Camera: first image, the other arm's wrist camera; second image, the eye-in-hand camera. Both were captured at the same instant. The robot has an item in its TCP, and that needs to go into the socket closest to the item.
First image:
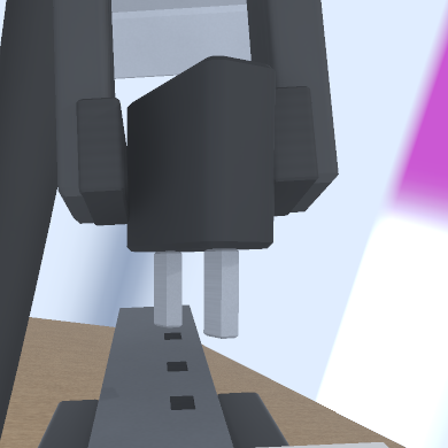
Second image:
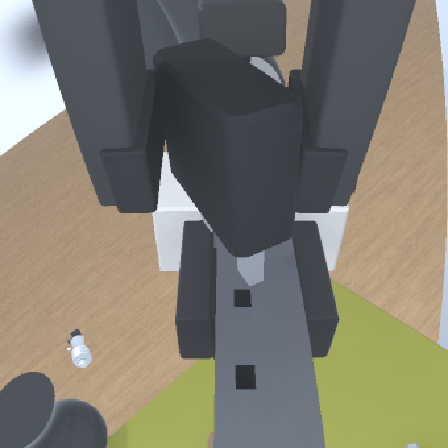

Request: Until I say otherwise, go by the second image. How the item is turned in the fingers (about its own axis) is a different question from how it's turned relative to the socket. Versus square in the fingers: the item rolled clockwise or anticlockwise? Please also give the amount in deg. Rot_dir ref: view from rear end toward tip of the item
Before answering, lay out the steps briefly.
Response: Across its tip, its midline runs from (223, 251) to (237, 245)
Square in the fingers, that would run from (223, 248) to (237, 248)
So it's rolled about 27° anticlockwise
Final answer: 27° anticlockwise
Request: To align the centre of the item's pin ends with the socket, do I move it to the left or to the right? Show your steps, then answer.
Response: Tip at (230, 248), socket at (241, 270)
Gap along the axis ≈ 10.5 mm
Pushed straight in, it lands at (230, 277)
Its miss has a component of 11.0 px to the left
Scale that way ≈ 3.47 px/mm
Offset = 11.0 / 3.47 = 3.2 mm
Final answer: Right
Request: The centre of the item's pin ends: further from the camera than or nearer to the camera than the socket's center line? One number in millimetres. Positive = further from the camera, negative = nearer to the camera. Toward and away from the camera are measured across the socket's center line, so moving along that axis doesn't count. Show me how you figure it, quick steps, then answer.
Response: The second image: tip at (230, 248), socket at (241, 270)
The first image: tip at (192, 331), socket at (179, 382)
Let g be the gap along the axis, d the offset away from the second image's camera, and s the offset to the right in the second image
s ≈ -3.2 mm
In the second image it looks 6.0 mm out along the axis: 0.75 g + 0.67 d + 0.01 s = 6.0
In the first image it looks 10.8 mm out along the axis: 0.94 g - 0.35 d = 10.8
Solving: g = 10.5 mm, d = -2.7 mm
Final answer: -2.7
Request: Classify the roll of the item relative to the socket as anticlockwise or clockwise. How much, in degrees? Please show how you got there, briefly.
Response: Across its tip, its midline runs from (223, 251) to (237, 245)
Matched to the socket, that would run from (223, 248) to (237, 248)
So it's rolled about 27° anticlockwise
Final answer: 27° anticlockwise
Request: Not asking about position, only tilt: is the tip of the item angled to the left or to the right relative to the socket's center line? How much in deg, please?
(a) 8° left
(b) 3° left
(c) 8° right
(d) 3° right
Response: d
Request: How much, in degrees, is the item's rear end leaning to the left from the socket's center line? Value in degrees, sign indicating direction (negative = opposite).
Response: 3
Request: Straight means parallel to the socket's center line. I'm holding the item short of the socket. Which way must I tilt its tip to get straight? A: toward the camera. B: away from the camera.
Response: A
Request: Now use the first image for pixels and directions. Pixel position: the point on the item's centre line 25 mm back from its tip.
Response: (192, 214)
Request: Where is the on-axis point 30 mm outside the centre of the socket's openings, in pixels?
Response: (173, 243)
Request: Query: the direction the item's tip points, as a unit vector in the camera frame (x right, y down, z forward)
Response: [0.00, 1.00, 0.03]
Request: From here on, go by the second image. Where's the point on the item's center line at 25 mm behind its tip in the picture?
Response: (225, 175)
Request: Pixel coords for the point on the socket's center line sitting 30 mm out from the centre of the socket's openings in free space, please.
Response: (244, 181)
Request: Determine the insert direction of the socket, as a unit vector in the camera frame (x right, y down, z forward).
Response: [0.00, 0.72, 0.70]
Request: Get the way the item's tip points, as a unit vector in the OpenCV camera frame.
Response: [0.05, 0.60, 0.80]
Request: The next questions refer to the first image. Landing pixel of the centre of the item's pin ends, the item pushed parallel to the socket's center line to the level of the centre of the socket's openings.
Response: (193, 378)
